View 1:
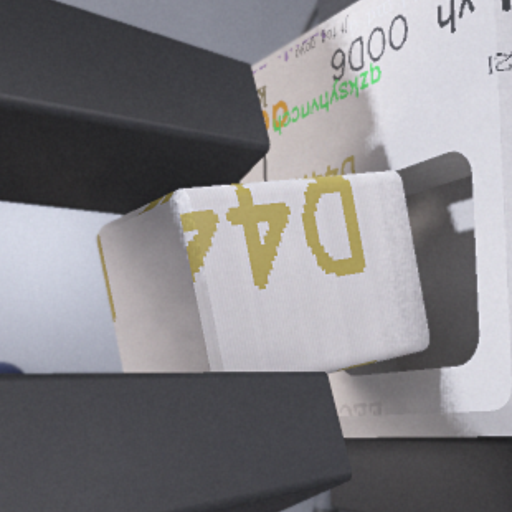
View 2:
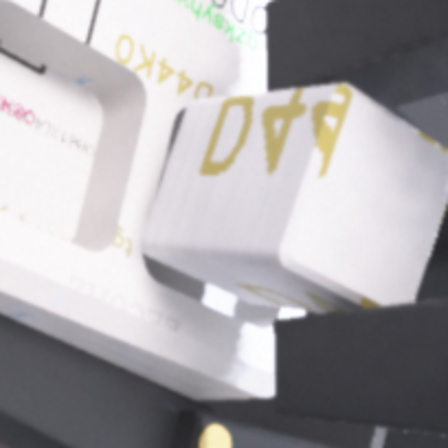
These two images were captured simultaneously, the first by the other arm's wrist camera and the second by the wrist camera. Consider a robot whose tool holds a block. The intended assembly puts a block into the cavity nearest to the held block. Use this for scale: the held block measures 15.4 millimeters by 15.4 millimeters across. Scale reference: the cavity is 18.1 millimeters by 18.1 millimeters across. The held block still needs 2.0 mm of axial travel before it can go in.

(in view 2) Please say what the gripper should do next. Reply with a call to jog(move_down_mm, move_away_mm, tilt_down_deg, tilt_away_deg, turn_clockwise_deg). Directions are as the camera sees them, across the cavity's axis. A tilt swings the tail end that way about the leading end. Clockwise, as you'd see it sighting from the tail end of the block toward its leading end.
jog(1.6, 2.2, -9, 6, 0)

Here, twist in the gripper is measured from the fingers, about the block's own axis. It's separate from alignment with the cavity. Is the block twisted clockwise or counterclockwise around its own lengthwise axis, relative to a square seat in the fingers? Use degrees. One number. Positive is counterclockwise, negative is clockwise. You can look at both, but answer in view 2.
-18

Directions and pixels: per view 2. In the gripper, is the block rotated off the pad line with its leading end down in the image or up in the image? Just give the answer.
up
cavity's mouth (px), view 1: (398, 271)
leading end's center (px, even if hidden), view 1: (361, 272)
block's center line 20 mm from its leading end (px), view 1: (172, 304)
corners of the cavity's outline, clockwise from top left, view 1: (330, 194), (470, 143), (480, 364), (338, 377)
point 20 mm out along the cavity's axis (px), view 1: (208, 254)
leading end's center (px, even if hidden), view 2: (222, 205)
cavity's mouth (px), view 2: (228, 220)
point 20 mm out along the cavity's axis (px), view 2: (379, 186)
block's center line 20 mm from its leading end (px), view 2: (362, 207)
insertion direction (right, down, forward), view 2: [-0.62, 0.01, 0.79]
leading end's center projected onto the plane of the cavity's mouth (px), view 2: (209, 208)
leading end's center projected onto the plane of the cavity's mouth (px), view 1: (378, 273)

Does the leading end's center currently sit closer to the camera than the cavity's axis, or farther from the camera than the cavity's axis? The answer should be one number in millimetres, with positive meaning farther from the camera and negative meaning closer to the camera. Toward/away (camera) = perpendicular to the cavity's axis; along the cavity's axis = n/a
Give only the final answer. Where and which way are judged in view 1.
3
